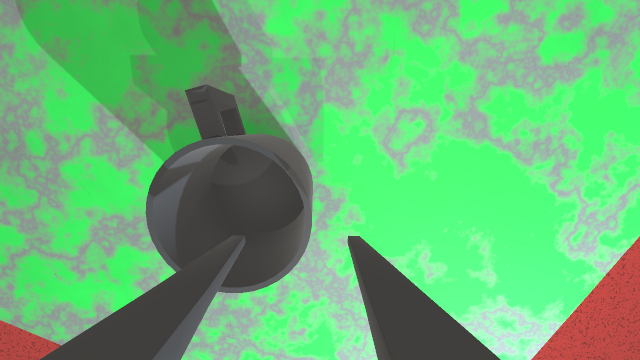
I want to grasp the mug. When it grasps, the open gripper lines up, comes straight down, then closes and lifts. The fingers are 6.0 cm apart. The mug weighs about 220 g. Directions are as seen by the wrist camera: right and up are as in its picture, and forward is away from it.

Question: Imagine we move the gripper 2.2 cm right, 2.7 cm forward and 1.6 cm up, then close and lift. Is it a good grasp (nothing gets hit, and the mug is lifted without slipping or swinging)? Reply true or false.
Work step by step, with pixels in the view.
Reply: Open fingertips: (289, 206) and (375, 206)
Their height above the table: 3.9 cm
Way in: clear.
The fingers overlap it by 4.0 cm from their tips.
Width at the pads: 0.3 cm
Once gripped, the pads press on it head-on.
Weight: about 220 g
Center of mass: (249, 189), 4.4 cm horizontally from the middle of where it's gripped
The pads can hold that.
Answer: true
